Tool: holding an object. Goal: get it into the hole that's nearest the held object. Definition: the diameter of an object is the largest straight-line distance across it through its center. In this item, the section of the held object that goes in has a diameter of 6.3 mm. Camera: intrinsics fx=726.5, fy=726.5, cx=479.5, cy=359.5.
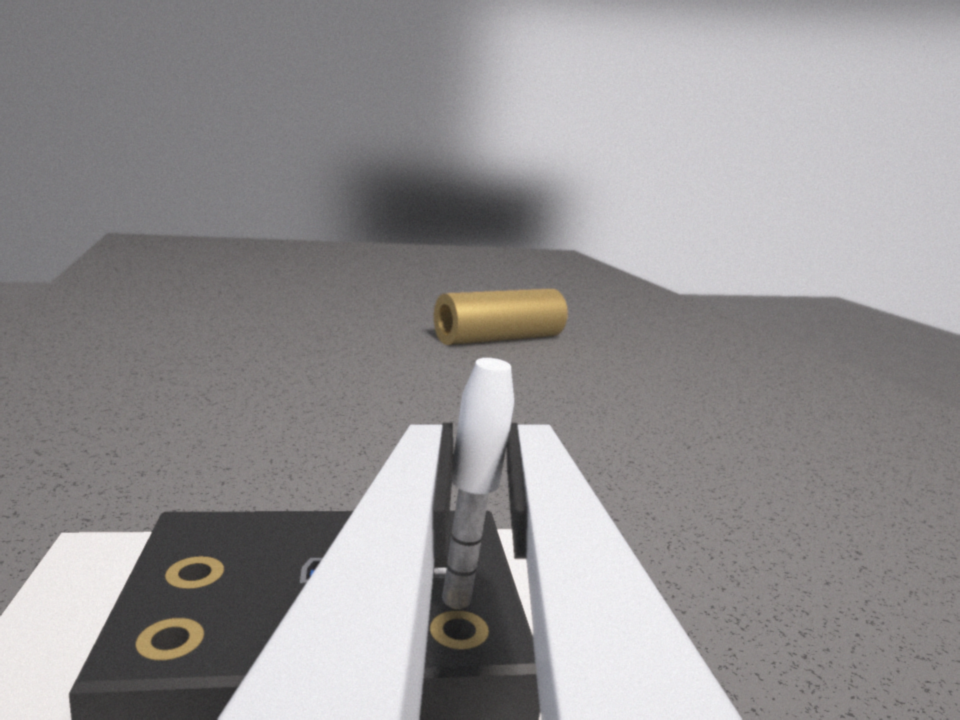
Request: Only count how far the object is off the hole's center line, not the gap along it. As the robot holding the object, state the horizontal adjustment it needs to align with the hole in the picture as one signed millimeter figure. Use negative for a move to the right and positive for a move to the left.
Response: -1.2 mm

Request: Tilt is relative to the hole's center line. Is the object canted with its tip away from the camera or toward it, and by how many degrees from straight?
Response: Tip away from the camera, 1.6°

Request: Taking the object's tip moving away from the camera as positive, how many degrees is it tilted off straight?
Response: 1.6°

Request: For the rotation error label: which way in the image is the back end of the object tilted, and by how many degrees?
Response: Right, 3.4°

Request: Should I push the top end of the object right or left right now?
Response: Left

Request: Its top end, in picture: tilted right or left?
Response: right

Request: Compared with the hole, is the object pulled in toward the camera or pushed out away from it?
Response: Pushed out

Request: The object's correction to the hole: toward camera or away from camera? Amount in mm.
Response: Toward camera, 7.1 mm.
